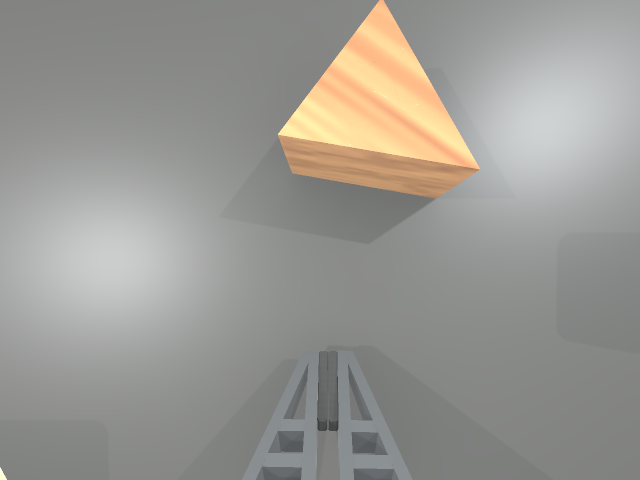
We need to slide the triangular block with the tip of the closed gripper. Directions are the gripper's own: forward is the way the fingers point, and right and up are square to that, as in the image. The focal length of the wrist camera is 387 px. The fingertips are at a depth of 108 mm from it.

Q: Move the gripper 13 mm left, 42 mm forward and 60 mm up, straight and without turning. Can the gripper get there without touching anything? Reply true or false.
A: false

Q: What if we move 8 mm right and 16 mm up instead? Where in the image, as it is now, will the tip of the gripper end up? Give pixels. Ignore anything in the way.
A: (361, 317)

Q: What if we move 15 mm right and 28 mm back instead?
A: (397, 462)

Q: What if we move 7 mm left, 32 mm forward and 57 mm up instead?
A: (303, 113)

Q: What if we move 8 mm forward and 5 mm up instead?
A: (328, 324)

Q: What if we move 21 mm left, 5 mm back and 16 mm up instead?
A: (242, 328)

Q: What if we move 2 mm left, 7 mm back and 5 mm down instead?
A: (320, 391)
